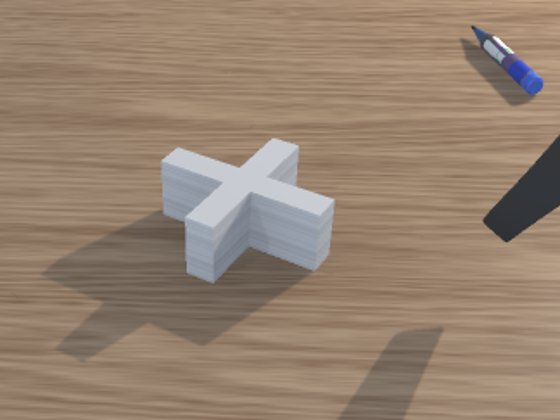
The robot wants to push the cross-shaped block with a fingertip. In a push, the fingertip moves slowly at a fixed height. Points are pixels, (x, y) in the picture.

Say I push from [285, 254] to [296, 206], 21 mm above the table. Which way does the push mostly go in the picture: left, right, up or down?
up

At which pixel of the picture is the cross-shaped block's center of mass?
[244, 207]

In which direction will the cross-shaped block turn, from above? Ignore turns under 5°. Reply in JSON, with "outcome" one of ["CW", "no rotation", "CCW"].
{"outcome": "CCW"}
